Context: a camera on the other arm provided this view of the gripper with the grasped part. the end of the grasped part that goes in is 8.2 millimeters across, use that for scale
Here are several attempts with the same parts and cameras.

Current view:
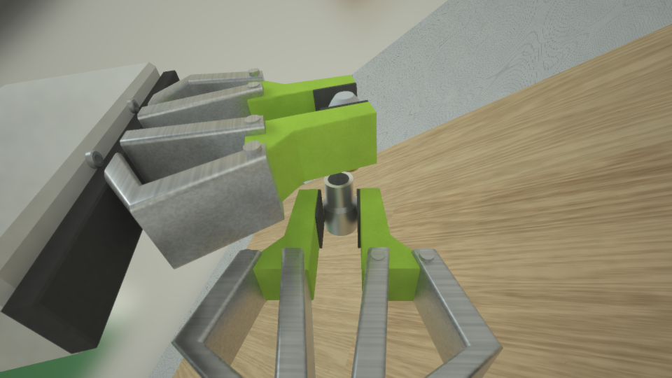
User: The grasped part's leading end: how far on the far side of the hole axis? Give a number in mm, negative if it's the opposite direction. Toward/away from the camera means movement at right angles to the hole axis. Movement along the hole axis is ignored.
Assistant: 1
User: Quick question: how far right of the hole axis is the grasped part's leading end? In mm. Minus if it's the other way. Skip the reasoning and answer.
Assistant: 5
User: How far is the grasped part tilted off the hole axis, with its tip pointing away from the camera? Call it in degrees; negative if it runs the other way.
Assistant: 2.5
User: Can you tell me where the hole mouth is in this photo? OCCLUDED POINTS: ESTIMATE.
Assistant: x=338, y=178
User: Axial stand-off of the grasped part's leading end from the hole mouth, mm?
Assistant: 5 mm

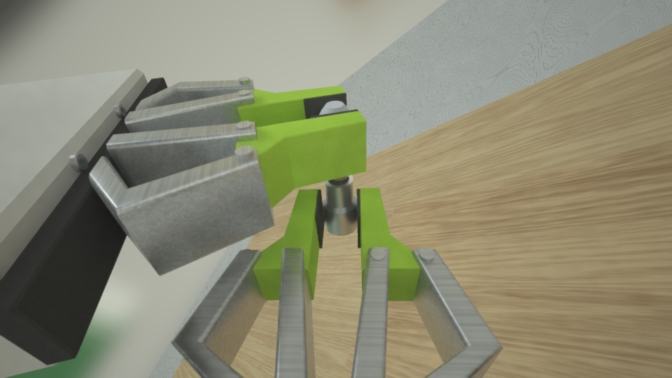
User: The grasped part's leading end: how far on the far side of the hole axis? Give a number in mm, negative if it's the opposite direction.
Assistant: 0
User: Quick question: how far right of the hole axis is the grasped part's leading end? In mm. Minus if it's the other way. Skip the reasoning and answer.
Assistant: 0
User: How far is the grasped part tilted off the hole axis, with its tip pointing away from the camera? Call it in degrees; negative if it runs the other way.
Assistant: 0.1
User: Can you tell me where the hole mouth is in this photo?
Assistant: x=338, y=178
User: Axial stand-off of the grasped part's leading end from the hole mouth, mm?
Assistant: 2 mm

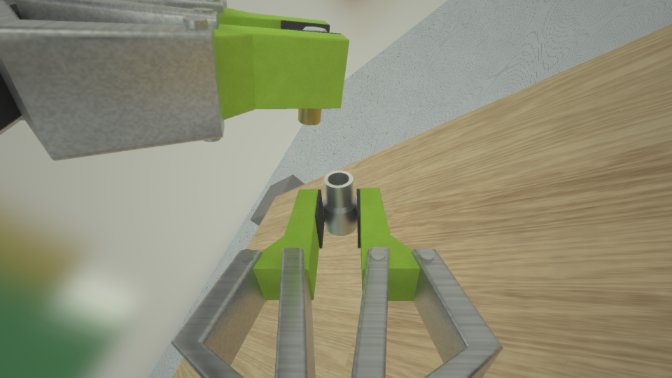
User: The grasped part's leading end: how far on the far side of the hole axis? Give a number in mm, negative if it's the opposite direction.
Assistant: 2
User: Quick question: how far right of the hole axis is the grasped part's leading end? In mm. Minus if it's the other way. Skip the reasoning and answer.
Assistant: -9
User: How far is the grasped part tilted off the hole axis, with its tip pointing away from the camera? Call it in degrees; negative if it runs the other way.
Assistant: -2.1
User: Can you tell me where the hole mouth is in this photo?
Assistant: x=338, y=178
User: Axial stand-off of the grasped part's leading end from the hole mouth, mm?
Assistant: 26 mm

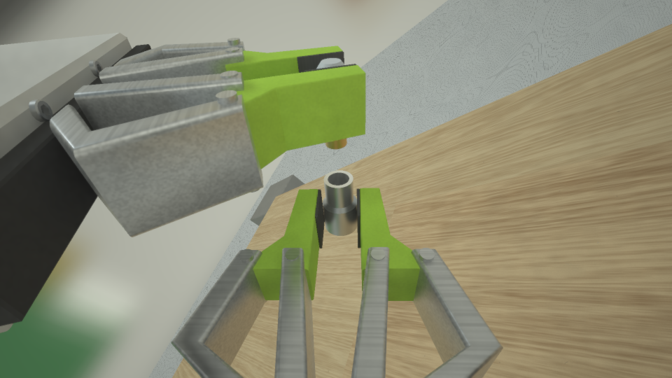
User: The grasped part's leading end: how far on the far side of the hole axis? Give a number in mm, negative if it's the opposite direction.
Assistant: 0
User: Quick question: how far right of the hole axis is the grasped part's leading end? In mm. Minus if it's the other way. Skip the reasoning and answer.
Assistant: 0
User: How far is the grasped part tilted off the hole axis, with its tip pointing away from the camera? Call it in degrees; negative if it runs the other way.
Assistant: 0.0
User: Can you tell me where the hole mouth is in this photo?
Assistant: x=338, y=178
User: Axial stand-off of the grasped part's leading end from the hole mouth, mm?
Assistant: 16 mm

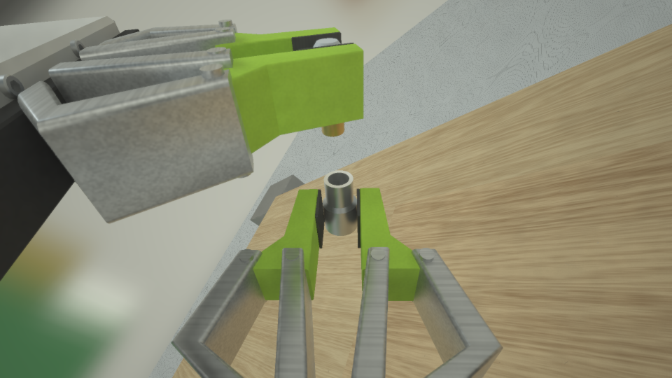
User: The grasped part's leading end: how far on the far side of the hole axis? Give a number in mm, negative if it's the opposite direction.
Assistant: -2
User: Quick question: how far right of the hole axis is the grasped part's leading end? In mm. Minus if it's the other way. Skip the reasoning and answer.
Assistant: -1
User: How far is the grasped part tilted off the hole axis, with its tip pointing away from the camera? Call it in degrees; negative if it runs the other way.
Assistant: 0.0
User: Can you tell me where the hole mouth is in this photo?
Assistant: x=338, y=178
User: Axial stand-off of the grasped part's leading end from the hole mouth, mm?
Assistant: 23 mm

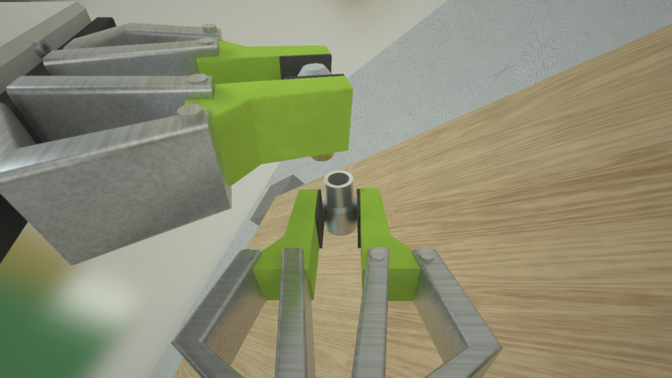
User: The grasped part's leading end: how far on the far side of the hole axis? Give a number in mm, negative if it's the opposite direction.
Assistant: -9
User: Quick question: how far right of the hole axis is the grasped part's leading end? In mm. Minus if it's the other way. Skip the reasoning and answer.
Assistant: -5
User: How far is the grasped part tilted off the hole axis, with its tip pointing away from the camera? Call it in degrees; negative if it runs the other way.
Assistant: 0.0
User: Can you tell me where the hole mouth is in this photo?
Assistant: x=338, y=178
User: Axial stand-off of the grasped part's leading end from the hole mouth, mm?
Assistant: 18 mm

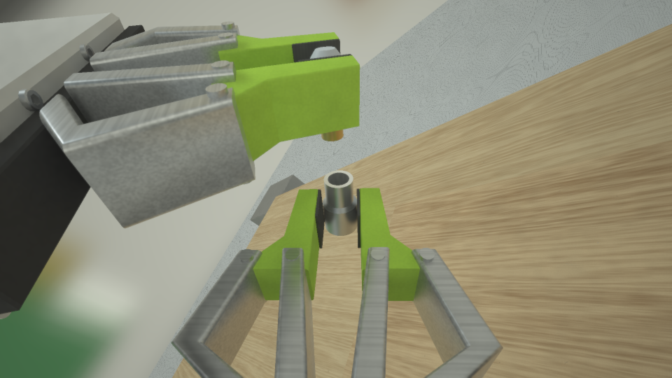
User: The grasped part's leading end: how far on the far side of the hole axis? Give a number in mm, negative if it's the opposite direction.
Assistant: -1
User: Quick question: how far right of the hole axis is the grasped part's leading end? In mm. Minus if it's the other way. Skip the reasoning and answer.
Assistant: -1
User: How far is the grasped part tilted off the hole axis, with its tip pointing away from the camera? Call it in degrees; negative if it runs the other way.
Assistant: -4.1
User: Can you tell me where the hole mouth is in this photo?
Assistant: x=338, y=178
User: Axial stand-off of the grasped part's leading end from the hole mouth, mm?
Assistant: 20 mm
